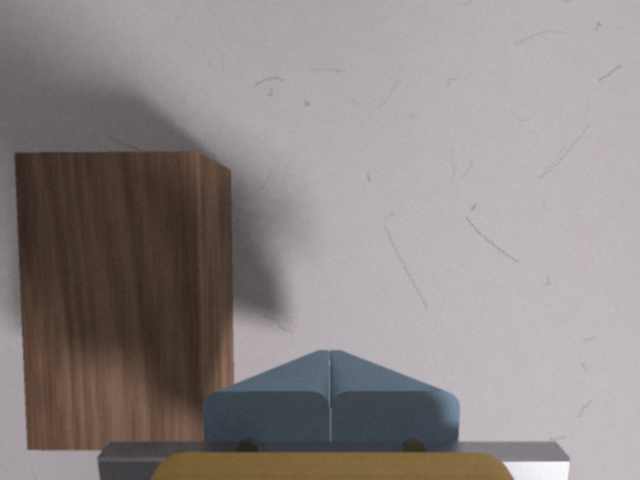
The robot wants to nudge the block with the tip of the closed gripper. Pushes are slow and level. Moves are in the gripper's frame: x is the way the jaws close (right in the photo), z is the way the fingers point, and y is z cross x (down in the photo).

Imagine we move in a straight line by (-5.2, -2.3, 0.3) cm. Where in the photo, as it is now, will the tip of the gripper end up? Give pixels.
(179, 305)

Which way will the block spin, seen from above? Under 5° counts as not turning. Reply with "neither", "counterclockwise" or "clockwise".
neither
